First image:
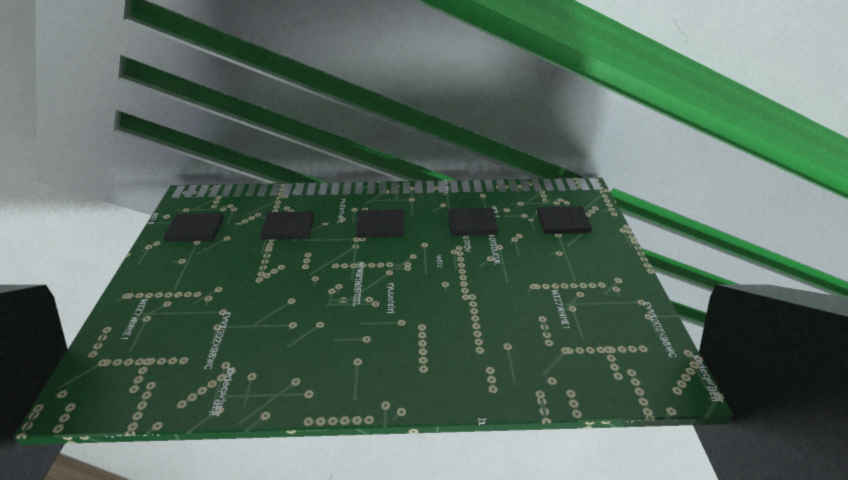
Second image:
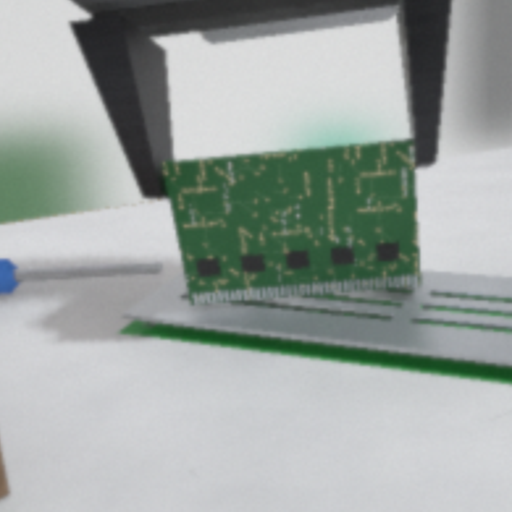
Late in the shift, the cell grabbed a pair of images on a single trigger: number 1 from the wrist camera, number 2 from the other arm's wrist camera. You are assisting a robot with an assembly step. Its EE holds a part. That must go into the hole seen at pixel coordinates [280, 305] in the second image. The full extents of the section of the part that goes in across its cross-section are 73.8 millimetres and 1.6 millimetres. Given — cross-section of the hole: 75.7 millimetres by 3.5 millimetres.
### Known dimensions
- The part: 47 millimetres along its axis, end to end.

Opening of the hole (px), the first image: x=344, y=198
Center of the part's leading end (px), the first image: x=388, y=184
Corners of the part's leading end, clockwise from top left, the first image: x=180, y=184, x=593, y=176, x=591, y=184, x=182, y=192
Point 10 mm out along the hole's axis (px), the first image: x=338, y=232
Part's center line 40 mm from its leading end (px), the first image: x=381, y=376
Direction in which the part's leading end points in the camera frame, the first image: [-0.03, -0.63, 0.78]
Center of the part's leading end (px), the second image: x=305, y=294
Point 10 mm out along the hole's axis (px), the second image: x=275, y=276
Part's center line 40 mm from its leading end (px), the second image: x=289, y=173
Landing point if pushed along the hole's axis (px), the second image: x=306, y=298
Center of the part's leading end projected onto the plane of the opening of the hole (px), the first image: x=389, y=180
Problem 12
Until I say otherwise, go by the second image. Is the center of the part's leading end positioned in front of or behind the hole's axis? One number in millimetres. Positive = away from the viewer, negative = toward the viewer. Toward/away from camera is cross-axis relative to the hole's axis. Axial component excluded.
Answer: 2.6
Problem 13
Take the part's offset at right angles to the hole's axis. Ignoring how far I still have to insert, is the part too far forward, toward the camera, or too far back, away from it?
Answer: It's too far back.
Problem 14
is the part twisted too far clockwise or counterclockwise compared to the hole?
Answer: counterclockwise
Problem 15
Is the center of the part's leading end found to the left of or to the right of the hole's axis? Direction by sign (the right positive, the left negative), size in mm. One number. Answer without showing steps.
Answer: 8.5
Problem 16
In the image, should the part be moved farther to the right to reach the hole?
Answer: No
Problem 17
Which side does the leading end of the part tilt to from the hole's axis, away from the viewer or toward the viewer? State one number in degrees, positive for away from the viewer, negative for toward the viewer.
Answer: 1
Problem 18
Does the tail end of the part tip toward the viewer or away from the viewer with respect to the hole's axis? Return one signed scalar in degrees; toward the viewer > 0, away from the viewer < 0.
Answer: 1
